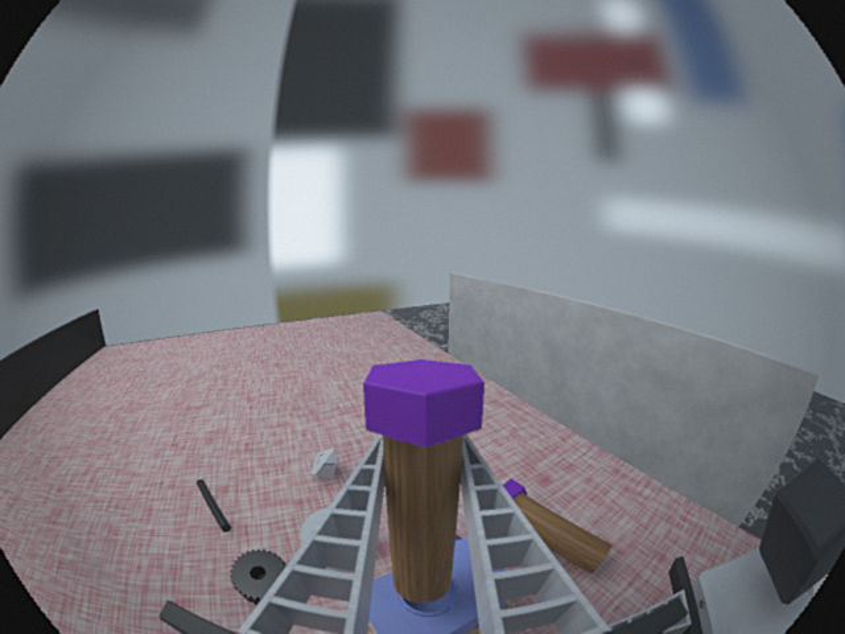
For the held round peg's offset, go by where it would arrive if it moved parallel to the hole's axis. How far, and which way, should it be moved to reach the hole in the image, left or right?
3 mm right
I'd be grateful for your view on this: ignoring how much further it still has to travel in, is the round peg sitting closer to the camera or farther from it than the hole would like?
closer
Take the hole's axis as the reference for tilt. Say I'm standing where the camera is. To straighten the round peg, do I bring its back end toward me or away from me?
Toward
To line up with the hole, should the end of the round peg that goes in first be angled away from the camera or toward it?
away
